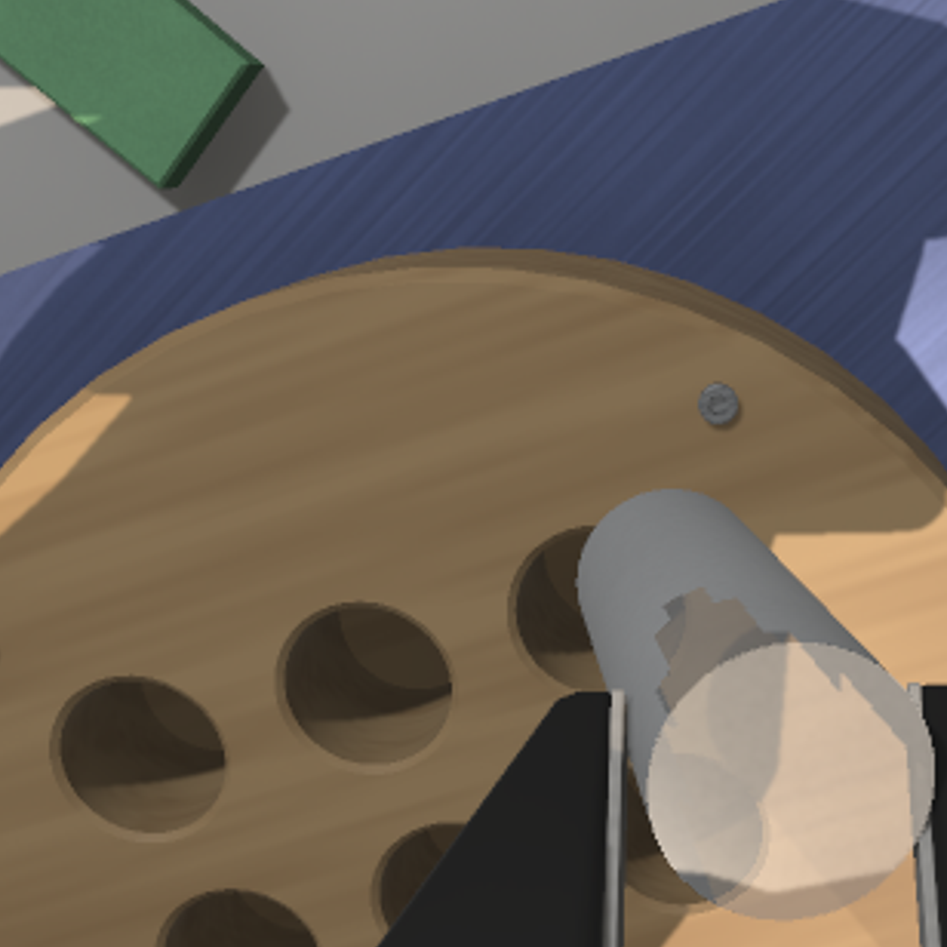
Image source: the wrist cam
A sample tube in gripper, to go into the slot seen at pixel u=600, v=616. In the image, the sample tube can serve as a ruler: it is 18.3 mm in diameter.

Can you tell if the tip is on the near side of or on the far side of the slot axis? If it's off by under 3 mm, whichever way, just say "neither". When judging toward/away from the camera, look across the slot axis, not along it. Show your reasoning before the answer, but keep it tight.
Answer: Tip at (669, 579), slot at (600, 616)
Gap along the axis ≈ 22.6 mm
Pushed straight in, it lands at (679, 525)
Its miss has a component of 107.9 px to the near side
Scale that way ≈ 8.57 px/mm
Offset = 107.9 / 8.57 = 12.6 mm
So: Near side

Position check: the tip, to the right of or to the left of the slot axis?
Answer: Right

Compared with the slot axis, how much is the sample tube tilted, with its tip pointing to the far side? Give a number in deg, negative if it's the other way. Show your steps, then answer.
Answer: Tip at (669, 579)
50 mm back along its center line: (759, 729)
If it were straight, that would be at (634, 773)
The difference has a component of 69.1 px to the near side
At about 13.48 px/mm, that's 69.1 / 13.48 = 5.1 mm
Its tail end leans asin(5.1 / 50) = 6° that way, so its tip points to the far side
So: 6

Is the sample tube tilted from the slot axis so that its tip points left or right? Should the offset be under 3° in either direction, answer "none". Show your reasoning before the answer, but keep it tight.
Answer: Tip at (669, 579)
50 mm back along its center line: (759, 729)
If it were straight, that would be at (634, 773)
The difference has a component of 109.9 px right
At about 14.44 px/mm, that's 109.9 / 14.44 = 7.6 mm
Its tail end leans asin(7.6 / 50) = 9° that way, so its tip points left
So: Left

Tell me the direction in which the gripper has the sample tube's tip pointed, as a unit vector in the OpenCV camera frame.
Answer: [-0.17, -0.28, 0.95]

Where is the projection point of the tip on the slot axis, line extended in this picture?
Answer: (579, 681)
